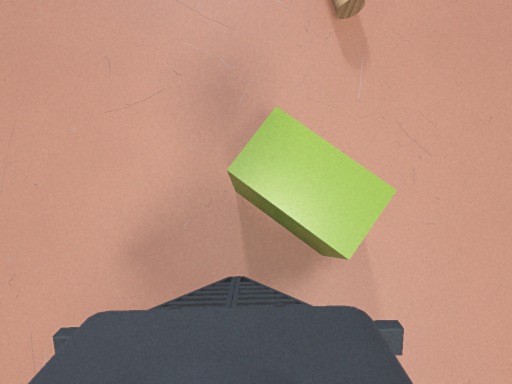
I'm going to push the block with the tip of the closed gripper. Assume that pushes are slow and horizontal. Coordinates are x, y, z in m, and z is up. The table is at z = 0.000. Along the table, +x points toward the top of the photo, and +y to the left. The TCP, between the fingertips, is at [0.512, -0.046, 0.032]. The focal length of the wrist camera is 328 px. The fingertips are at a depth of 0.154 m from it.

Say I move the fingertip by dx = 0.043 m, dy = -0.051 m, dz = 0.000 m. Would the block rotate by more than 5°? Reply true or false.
true

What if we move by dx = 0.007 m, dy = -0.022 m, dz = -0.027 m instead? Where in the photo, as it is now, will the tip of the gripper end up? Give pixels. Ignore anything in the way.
[278, 262]
